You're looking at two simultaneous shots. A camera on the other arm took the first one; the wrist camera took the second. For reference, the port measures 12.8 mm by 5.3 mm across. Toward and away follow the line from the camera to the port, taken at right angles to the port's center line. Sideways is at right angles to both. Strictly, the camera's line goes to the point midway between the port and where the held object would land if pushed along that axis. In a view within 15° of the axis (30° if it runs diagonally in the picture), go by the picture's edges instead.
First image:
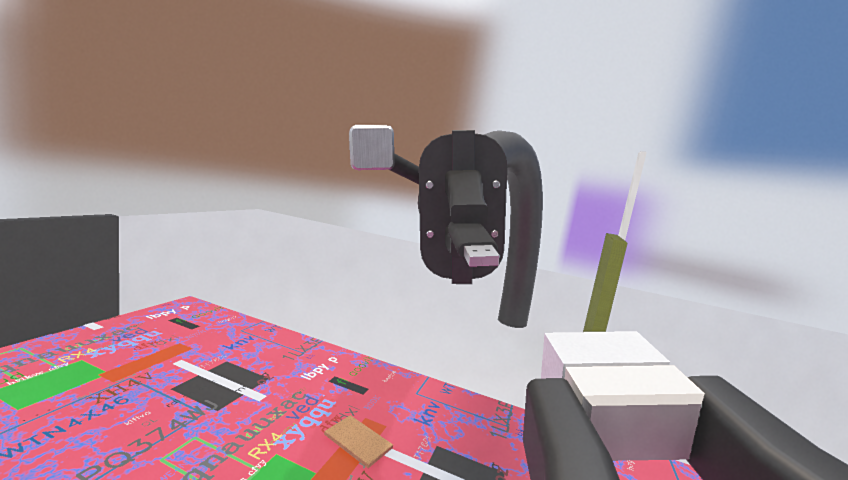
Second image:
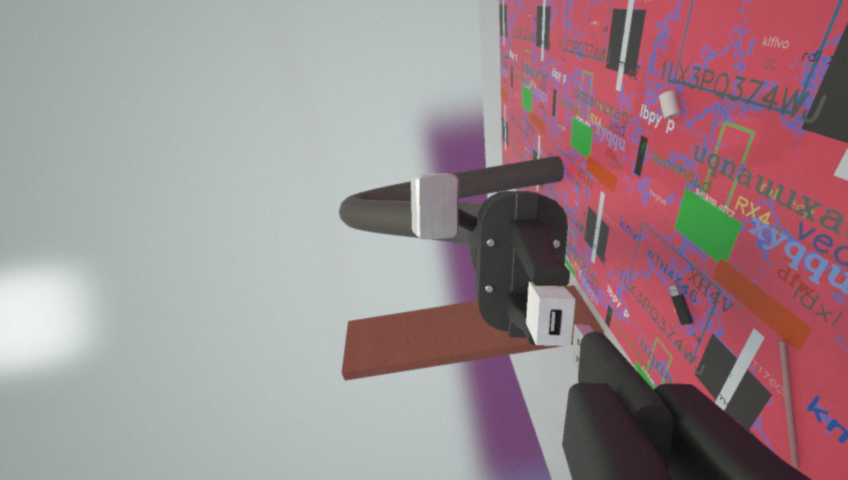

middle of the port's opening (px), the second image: (555, 322)
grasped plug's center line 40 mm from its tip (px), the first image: (466, 230)
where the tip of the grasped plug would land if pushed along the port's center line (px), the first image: (519, 331)
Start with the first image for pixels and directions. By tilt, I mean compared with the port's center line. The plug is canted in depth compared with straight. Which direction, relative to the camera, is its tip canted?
Away from the camera
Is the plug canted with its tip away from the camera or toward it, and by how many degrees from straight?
Tip away from the camera, 5°
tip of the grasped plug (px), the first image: (484, 260)
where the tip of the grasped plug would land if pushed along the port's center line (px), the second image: (539, 284)
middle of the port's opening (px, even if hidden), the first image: (587, 359)
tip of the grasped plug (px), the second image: (580, 342)
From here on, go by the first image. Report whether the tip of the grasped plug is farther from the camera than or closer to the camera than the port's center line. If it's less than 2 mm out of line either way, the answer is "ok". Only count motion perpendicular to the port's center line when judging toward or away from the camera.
closer
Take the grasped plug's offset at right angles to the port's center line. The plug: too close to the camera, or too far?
Too close
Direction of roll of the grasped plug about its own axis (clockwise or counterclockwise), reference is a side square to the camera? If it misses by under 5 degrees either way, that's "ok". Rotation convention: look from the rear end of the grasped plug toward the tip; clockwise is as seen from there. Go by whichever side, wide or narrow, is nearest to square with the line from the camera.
counterclockwise
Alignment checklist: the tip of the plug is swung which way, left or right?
right
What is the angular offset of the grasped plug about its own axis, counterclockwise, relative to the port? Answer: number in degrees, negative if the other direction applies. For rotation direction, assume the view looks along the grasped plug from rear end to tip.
0
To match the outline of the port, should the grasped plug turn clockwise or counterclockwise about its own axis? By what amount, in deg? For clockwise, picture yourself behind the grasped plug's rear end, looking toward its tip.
0 degrees
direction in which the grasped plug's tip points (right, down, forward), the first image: [0.07, 0.33, -0.94]
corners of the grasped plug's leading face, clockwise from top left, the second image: (574, 324), (589, 324), (586, 361), (571, 360)
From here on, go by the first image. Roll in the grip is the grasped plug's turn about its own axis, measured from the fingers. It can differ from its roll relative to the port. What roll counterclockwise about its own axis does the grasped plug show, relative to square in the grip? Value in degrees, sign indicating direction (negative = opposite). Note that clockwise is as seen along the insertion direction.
0
